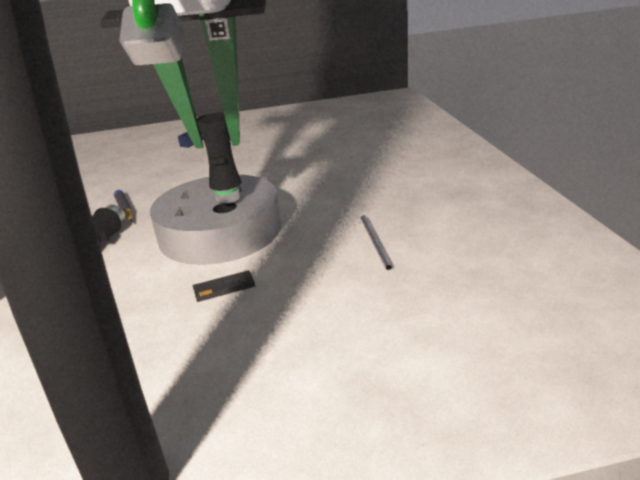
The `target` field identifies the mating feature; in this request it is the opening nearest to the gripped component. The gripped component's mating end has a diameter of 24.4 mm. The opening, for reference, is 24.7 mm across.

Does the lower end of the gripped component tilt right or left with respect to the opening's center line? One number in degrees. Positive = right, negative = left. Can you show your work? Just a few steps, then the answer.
Lower end at (228, 198)
50 mm back along its center line: (219, 151)
If it were straight, that would be at (219, 151)
The difference has a component of 0.0 px right
At about 1.05 px/mm, that's 0.0 / 1.05 = 0.0 mm
Its rear end leans asin(0.0 / 50) = 0° that way
Answer: 0
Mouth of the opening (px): (224, 207)
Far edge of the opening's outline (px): (223, 202)
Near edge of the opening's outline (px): (225, 212)
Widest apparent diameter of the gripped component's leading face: 23 px
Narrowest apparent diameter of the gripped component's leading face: 10 px
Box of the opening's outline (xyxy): [212, 202, 237, 213]
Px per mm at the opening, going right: 1.0
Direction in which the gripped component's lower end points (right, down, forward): [0.09, 0.86, 0.50]
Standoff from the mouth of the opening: 5.6 mm
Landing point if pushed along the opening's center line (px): (229, 203)
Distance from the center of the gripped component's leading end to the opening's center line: 10.0 mm
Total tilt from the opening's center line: 0°
